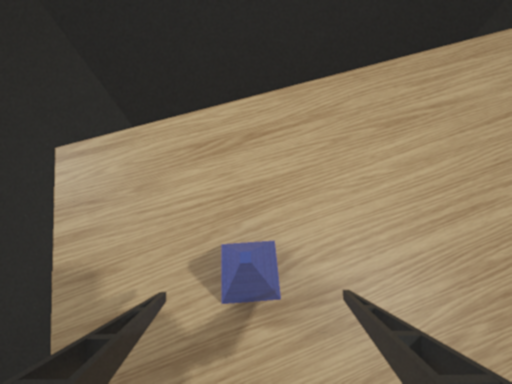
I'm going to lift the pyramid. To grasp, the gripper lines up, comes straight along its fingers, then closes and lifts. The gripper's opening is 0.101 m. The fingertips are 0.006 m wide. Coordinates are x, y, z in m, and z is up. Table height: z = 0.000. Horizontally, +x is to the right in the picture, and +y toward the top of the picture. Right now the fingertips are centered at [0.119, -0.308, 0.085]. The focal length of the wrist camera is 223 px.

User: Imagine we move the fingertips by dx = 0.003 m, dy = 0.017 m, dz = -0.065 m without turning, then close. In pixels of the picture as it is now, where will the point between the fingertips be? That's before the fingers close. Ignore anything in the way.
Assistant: [259, 273]

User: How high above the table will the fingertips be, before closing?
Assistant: 0.020 m

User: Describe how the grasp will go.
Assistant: It's held firmly, and lifts cleanly.
